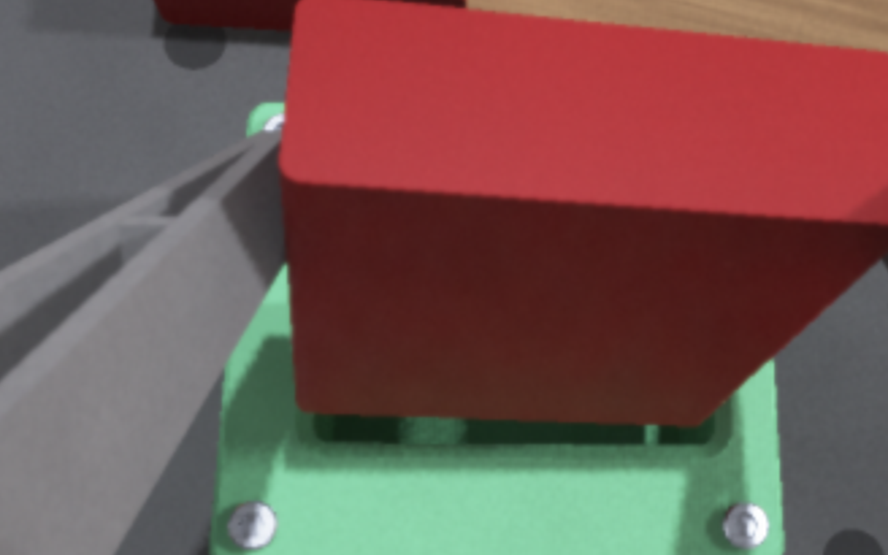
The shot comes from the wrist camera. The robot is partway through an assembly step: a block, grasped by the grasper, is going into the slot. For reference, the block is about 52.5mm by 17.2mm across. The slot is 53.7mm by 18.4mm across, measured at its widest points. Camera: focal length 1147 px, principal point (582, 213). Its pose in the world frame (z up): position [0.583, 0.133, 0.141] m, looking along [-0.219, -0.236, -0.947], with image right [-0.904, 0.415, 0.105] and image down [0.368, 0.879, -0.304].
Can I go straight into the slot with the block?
No. Tilt the block's rear end 6° to the left and 8° toward the bottom of the picture, pivoting on its leading end. Move the block 1.7 mm to the right and 1.4 mm toward the bottom of the picture. Then push it straight in.

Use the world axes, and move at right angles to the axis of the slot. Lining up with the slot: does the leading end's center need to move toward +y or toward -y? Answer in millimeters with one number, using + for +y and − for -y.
2.0

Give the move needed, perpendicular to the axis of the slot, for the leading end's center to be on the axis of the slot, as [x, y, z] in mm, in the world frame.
[-1.0, 2.0, 0.0]

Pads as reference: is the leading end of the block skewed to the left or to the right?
left

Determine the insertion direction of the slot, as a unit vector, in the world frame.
[0.00, 0.00, -1.00]
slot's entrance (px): (518, 372)
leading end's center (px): (507, 355)
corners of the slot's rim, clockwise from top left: (319, 301), (713, 309), (718, 444), (309, 441)
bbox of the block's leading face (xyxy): [294, 282, 705, 426]
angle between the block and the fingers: 47°
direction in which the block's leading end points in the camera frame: [-0.20, 0.43, 0.88]

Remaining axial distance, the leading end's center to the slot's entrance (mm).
Can't tell exactly when looking along the axis: about 0 to 17 mm. A look from the side would help.
